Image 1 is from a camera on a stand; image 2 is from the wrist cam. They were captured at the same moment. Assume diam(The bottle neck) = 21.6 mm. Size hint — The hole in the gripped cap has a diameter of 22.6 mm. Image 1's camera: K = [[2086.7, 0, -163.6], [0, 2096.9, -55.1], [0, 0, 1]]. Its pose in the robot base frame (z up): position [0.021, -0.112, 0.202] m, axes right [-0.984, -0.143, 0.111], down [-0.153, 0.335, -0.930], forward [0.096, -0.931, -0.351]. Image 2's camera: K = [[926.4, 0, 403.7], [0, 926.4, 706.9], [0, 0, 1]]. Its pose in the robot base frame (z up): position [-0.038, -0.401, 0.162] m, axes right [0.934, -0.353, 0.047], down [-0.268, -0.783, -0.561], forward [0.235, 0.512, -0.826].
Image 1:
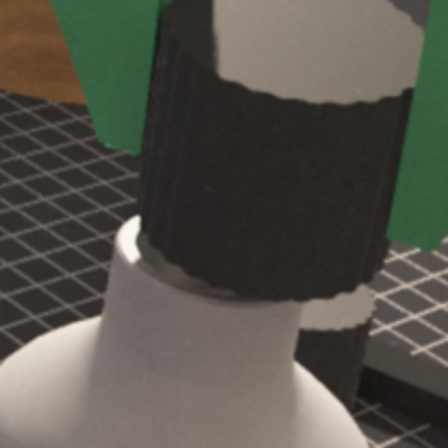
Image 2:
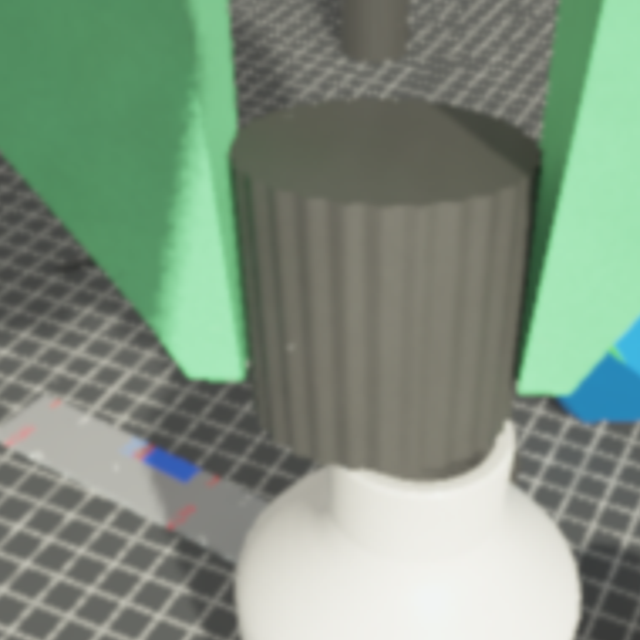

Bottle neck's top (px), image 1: (213, 253)
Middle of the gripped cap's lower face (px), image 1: (260, 224)
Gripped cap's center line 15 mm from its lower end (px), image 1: (282, 108)
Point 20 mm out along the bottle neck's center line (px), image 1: (245, 90)
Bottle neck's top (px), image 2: (419, 429)
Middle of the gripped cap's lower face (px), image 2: (383, 399)
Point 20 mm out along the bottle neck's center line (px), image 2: (432, 259)
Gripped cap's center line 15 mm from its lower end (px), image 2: (384, 256)
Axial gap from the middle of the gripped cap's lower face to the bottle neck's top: 4.7 mm
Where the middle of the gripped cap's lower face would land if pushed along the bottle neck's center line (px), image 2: (382, 434)
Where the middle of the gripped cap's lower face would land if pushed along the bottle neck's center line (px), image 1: (252, 261)

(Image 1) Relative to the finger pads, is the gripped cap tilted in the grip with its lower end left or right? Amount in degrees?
1° left

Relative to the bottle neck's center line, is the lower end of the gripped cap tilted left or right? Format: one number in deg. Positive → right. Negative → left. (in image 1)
0

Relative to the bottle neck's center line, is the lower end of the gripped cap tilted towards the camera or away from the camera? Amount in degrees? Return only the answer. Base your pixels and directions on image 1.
8° away

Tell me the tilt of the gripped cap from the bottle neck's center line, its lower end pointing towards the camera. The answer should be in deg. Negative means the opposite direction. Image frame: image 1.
-8

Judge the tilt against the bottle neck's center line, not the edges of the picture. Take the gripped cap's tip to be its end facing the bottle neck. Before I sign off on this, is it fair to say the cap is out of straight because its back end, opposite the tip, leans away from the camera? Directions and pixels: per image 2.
Yes

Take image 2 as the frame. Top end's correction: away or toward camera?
toward
